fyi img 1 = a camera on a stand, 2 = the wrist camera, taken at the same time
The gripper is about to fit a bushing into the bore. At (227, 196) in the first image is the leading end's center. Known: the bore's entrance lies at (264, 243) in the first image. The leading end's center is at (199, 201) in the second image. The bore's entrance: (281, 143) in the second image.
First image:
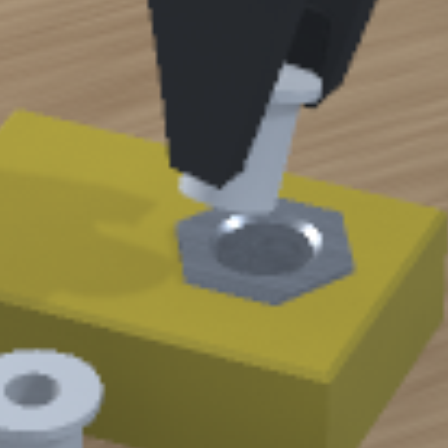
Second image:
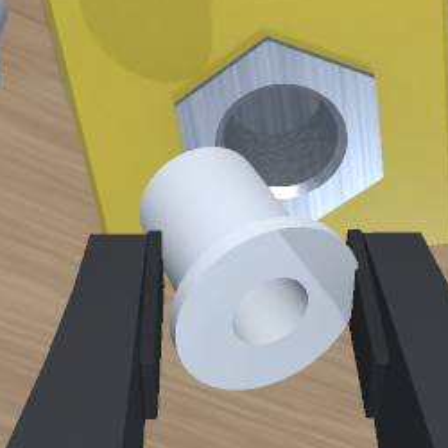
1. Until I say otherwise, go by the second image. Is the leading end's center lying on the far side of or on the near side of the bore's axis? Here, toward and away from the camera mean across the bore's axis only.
near side

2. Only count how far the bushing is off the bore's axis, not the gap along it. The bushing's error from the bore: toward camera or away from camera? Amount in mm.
Toward camera, 1.4 mm.
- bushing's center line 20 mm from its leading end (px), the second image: (264, 301)
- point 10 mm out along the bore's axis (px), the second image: (287, 180)
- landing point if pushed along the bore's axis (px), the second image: (199, 140)

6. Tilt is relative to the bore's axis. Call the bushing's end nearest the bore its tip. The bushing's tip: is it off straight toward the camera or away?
Toward, by 3°.

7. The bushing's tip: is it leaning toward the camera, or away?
toward

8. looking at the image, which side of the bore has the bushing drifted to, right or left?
left

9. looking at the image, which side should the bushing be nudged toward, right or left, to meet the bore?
right
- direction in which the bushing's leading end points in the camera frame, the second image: [-0.35, -0.44, 0.83]
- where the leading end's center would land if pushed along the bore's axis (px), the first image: (224, 276)
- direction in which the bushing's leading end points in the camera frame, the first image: [-0.24, 0.97, 0.04]
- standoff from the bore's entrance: 15.5 mm
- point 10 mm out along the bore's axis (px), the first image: (266, 193)

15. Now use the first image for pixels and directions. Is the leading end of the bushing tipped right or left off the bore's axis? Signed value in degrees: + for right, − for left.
-12
